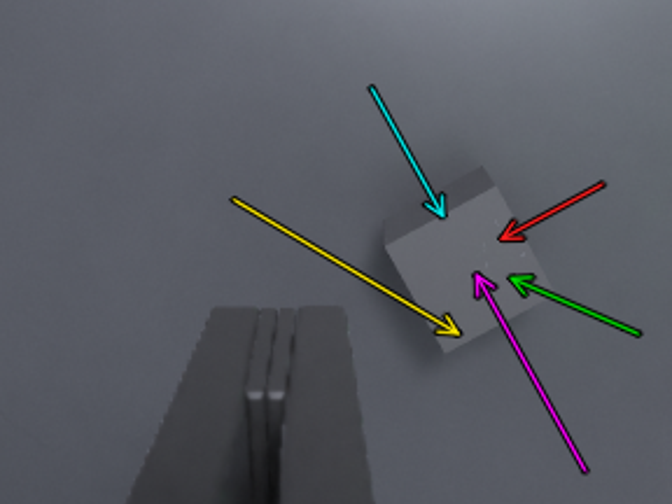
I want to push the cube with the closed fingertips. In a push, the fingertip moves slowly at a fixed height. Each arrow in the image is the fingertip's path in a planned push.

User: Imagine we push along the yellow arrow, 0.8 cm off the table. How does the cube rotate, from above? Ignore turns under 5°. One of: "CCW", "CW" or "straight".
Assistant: CCW
